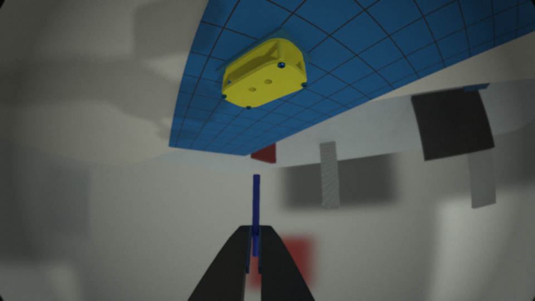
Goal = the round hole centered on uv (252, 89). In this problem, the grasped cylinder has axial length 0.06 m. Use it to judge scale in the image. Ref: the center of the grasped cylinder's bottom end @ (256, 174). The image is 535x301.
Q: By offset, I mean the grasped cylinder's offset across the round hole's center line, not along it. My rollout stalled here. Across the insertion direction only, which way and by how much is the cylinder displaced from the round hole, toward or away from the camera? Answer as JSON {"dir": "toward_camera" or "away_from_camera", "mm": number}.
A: {"dir": "toward_camera", "mm": 8.0}
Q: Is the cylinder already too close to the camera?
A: Yes
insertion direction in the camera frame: [-0.01, -0.97, 0.24]
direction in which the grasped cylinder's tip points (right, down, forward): [0.01, -0.97, 0.24]
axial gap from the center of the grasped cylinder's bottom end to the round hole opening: 74.7 mm
